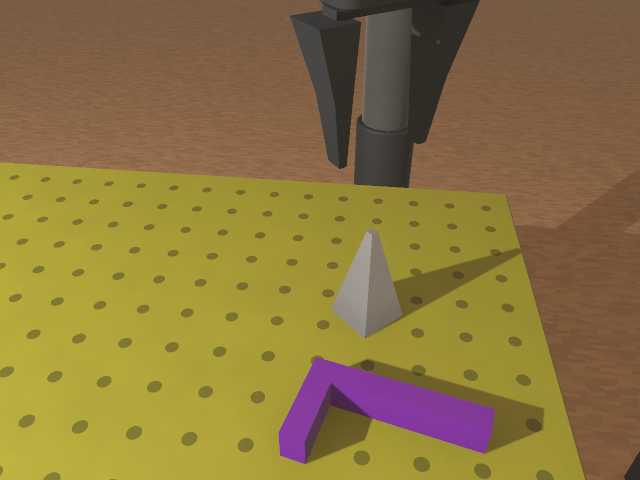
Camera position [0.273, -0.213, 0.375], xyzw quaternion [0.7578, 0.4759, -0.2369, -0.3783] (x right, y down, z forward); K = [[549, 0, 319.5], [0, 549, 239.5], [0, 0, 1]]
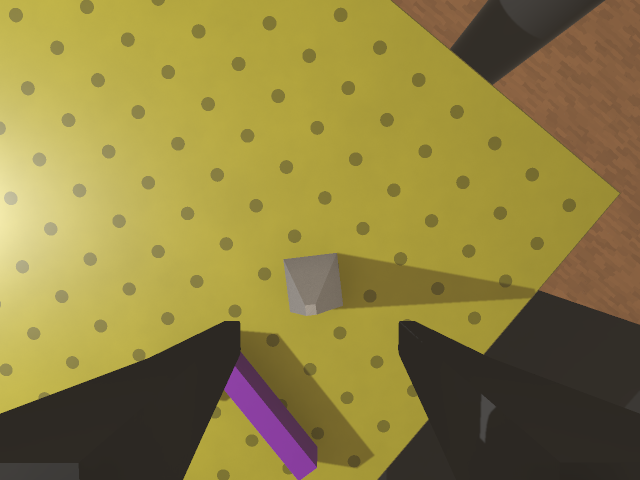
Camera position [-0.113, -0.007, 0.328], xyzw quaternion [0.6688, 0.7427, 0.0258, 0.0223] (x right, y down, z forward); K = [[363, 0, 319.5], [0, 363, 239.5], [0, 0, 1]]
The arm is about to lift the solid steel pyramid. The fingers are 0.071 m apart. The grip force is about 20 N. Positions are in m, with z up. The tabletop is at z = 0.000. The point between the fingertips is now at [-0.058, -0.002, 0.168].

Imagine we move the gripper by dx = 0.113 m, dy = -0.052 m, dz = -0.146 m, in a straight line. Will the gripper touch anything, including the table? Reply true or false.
false
